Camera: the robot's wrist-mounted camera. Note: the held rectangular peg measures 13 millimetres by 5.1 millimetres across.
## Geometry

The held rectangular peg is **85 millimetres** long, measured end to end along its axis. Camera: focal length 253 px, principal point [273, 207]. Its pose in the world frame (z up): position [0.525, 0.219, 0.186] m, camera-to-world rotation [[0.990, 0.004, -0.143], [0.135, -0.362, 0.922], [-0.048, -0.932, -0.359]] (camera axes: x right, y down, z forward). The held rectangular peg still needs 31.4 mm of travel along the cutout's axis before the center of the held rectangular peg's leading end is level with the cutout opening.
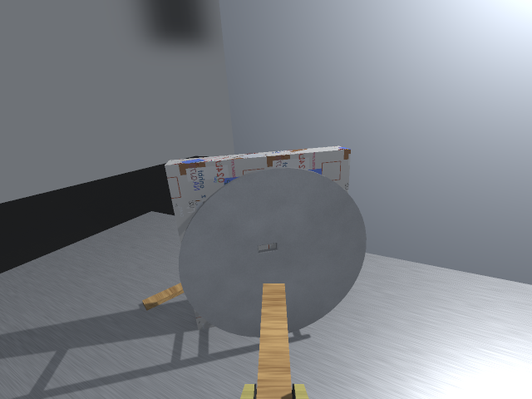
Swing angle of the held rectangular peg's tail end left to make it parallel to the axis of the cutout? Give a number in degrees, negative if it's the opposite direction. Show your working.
Tip at [273, 286]
50 mm back along its center line: [274, 365]
If it were straight, that would be at [300, 360]
The difference has a component of 26.2 px left
At about 2.41 px/mm, that's 26.2 / 2.41 = 10.9 mm
Its tail end leans asin(10.9 / 50) = 13° that way, so its tip points right
Final answer: -13
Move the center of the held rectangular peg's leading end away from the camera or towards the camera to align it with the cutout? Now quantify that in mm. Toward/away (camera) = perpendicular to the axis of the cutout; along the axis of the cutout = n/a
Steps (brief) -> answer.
Tip at [273, 286], cutout at [267, 248]
Gap along the axis ≈ 31.4 mm
Pushed straight in, it lands at [264, 259]
Its miss has a component of 8.9 px away from the camera
Scale that way ≈ 1.2 px/mm
Offset = 8.9 / 1.2 = 7.4 mm
Final answer: 7.4 mm towards
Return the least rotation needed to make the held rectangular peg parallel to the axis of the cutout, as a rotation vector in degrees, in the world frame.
[0, 0, 13]
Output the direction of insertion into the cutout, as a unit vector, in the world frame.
[-0.35, 0.94, 0.00]
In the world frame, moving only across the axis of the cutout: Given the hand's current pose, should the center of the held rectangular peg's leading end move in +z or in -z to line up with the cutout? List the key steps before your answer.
Move right ≈ 5.4 mm, along [0.90, 0.34, 0.26]
Move away from the camera ≈ -7.4 mm, along [0.24, 0.09, -0.97]
z: 5.4 × 0.26 + -7.4 × -0.97 = 8.6 mm
Final answer: +z
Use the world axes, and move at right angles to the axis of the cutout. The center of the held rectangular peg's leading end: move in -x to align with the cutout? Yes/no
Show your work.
Move right ≈ 5.4 mm, along [0.90, 0.34, 0.26]
Move away from the camera ≈ -7.4 mm, along [0.24, 0.09, -0.97]
x: 5.4 × 0.9 + -7.4 × 0.24 = 3.1 mm
Final answer: no
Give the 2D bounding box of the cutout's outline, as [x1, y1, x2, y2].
[258, 243, 277, 253]
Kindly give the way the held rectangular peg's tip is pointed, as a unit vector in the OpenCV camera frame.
[0.00, -0.36, 0.93]
